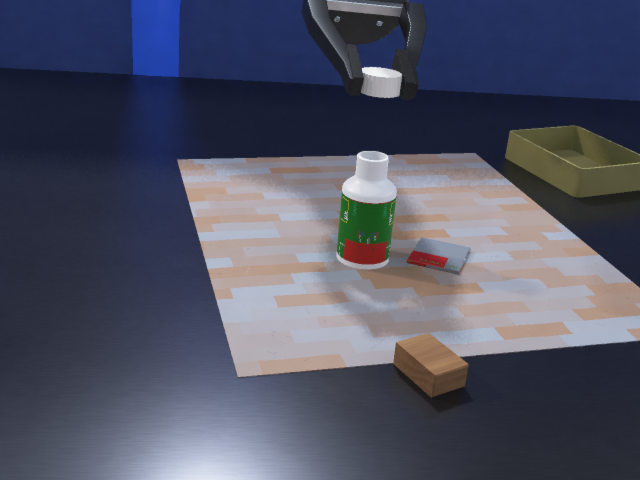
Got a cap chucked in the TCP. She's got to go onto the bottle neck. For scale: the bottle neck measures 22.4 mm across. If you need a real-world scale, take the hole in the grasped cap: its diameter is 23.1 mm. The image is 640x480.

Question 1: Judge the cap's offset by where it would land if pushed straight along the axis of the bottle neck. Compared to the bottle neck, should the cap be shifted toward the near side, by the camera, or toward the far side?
Toward the near side, 5.9 mm.

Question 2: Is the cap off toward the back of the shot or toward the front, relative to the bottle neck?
Toward the back

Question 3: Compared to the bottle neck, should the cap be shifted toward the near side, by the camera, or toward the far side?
Toward the near side, 5.9 mm.
